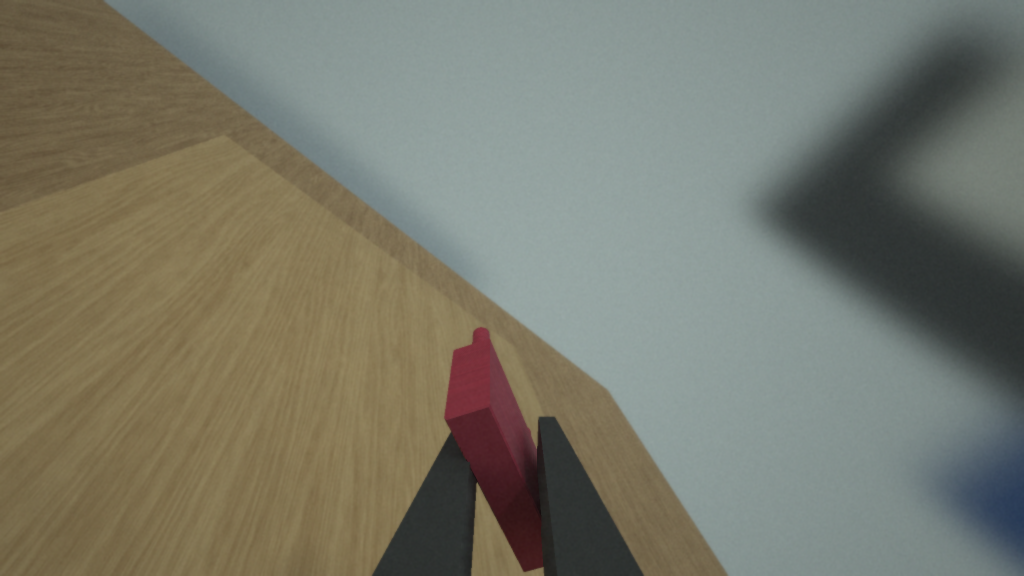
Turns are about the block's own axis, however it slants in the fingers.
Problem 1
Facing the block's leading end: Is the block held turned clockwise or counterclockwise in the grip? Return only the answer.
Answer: Clockwise
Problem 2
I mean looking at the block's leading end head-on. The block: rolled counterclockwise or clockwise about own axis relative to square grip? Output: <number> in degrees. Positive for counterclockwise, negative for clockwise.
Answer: -19.1
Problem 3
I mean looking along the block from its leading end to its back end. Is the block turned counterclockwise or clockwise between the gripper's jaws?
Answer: Clockwise
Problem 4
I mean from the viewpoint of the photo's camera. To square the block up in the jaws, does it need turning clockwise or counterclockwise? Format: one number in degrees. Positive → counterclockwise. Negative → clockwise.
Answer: -19.1
